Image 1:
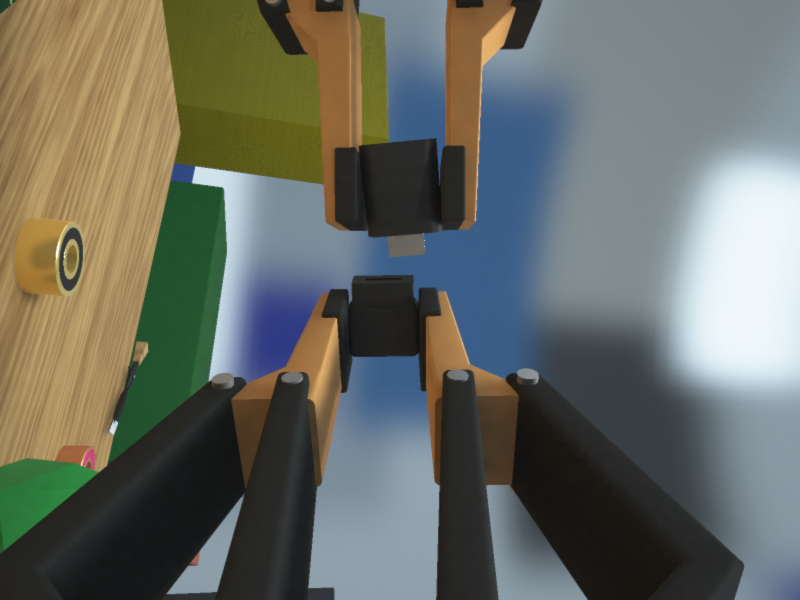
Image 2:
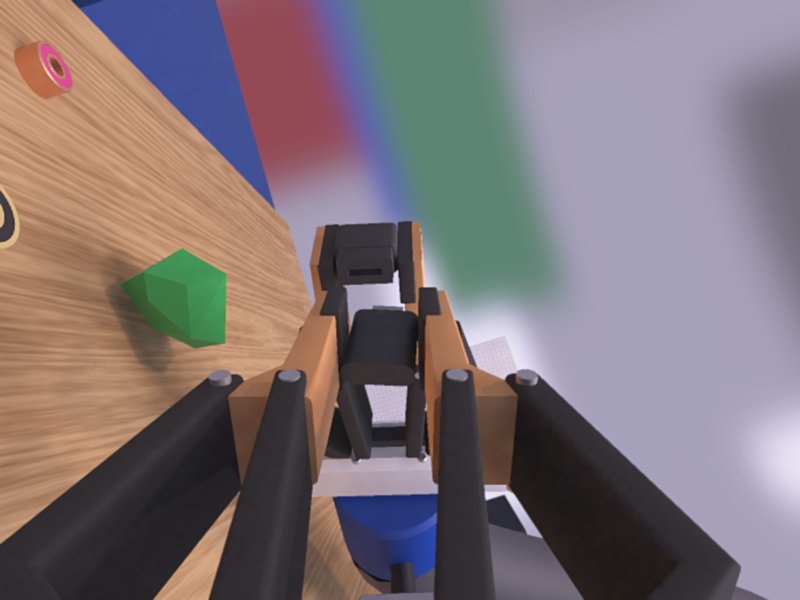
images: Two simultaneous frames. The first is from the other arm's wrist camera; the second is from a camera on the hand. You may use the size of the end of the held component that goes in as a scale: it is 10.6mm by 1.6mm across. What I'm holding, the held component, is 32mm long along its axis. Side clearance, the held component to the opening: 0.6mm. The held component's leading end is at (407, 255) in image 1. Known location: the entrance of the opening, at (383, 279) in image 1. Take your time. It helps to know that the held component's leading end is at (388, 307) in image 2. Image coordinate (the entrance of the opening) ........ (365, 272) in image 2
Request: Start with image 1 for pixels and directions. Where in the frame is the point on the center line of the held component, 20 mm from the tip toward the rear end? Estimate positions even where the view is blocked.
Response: (401, 186)
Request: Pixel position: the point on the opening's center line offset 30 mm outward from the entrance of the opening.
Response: (380, 182)
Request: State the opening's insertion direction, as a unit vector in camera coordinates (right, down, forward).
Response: [0.02, 0.96, 0.28]
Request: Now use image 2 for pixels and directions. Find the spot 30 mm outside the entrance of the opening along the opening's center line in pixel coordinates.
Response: (359, 327)
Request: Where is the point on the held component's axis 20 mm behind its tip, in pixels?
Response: (382, 346)
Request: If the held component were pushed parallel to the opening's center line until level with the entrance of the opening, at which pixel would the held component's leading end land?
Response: (388, 291)
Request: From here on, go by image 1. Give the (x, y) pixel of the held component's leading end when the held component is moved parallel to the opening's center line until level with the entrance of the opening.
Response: (407, 285)
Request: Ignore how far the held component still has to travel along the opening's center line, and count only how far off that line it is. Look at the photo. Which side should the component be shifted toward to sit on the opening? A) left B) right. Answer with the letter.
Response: A
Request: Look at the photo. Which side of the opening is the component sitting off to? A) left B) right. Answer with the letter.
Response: B
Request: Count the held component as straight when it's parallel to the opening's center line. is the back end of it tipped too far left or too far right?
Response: left
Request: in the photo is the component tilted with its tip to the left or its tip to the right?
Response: right
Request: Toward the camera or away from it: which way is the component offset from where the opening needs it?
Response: Toward
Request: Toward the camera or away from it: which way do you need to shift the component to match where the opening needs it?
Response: Away
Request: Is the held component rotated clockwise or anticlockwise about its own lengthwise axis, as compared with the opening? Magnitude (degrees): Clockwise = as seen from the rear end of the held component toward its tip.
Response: Clockwise, 2 deg
